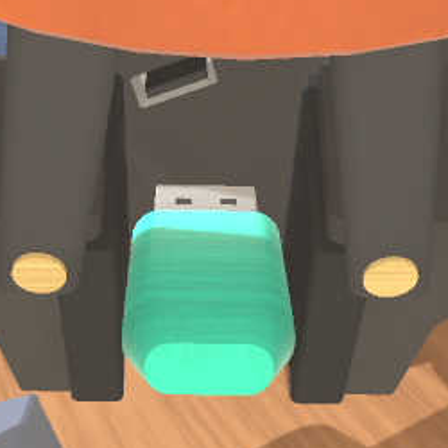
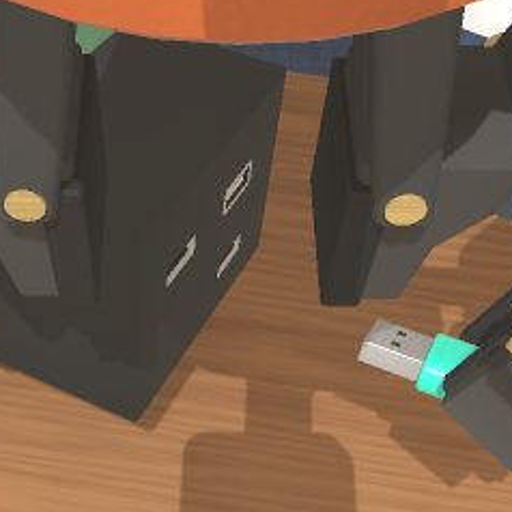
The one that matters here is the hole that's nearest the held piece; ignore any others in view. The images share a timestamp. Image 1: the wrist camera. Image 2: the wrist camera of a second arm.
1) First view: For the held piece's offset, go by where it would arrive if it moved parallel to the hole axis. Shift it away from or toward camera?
Toward
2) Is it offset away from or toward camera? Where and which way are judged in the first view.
Away
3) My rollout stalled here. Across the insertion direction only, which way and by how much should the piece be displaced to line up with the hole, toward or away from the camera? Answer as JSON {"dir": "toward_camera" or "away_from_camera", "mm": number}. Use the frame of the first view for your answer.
{"dir": "toward_camera", "mm": 3.2}
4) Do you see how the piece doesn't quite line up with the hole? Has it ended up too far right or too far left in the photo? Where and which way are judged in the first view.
It's ended up too far right.
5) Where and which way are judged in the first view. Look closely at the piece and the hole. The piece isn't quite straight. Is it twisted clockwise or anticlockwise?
clockwise
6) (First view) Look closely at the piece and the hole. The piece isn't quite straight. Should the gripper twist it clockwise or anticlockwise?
anticlockwise
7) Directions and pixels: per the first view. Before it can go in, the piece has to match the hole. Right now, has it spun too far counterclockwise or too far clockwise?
clockwise
